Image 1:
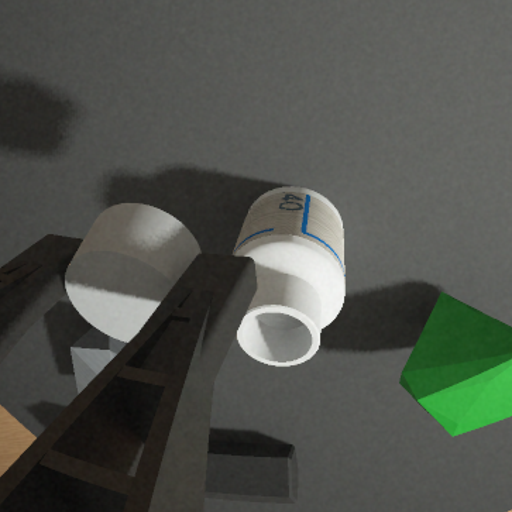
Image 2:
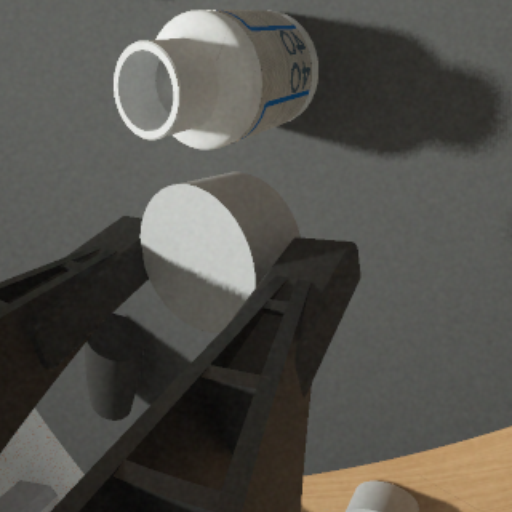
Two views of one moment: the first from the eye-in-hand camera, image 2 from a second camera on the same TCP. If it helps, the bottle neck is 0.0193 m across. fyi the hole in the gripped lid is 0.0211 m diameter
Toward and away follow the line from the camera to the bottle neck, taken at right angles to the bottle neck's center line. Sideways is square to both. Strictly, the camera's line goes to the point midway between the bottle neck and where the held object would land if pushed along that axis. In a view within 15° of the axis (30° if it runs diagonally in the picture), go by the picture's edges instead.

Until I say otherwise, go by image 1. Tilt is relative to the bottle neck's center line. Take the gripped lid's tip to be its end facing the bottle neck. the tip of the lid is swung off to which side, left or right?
left
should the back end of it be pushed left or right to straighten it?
left
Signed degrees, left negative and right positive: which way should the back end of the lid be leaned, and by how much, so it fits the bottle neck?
-5°
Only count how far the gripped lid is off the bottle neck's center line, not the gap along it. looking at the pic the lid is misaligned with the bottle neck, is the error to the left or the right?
to the left
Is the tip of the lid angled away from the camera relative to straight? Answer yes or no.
no
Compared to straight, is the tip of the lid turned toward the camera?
Yes
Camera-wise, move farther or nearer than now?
Farther
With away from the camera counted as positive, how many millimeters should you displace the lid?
12.9 mm
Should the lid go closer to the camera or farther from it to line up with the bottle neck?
Farther
